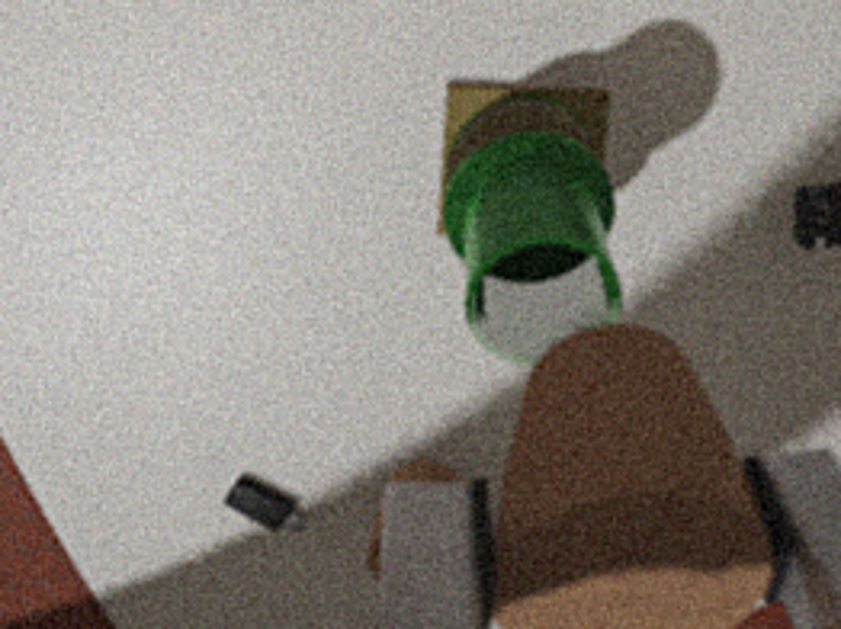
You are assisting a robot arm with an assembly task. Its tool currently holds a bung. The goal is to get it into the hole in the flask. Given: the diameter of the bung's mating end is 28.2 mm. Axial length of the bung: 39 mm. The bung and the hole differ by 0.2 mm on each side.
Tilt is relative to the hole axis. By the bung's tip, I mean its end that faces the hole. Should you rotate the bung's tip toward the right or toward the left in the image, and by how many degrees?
Toward the left, 3°
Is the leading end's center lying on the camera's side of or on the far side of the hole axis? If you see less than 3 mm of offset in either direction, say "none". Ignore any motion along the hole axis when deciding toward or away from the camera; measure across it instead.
Camera's side
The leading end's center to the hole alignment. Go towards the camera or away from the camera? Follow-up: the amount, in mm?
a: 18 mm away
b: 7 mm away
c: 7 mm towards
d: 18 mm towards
a
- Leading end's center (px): (609, 392)
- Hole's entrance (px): (543, 303)
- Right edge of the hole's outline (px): (612, 288)
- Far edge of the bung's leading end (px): (619, 452)
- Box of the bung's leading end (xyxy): [524, 323, 693, 454]
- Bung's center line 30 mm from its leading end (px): (625, 536)
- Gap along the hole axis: 61 mm
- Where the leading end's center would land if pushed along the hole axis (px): (567, 218)
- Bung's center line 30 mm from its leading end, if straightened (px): (641, 535)
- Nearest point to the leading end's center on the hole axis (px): (571, 494)
